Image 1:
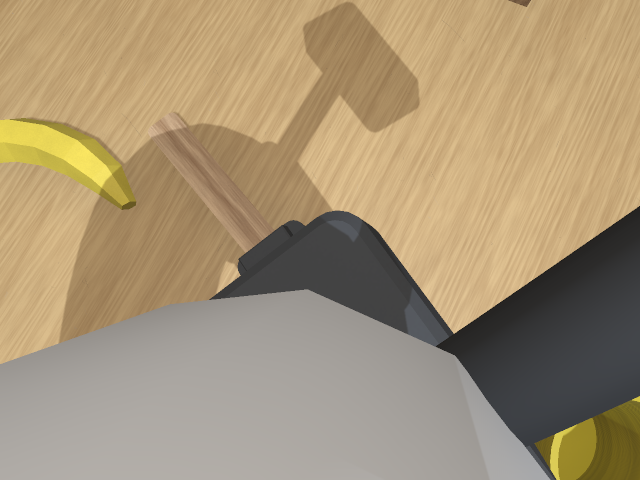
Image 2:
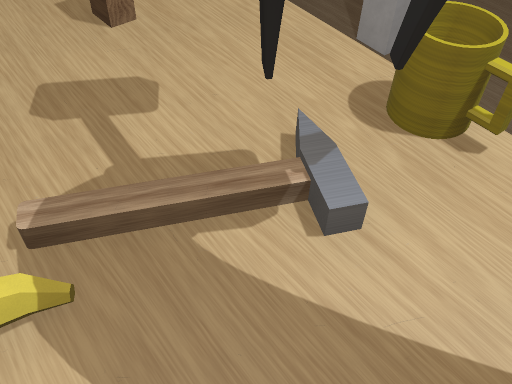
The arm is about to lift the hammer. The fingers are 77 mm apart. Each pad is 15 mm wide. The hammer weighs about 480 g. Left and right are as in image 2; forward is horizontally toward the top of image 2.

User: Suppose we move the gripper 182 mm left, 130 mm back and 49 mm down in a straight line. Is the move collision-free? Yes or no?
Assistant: Yes
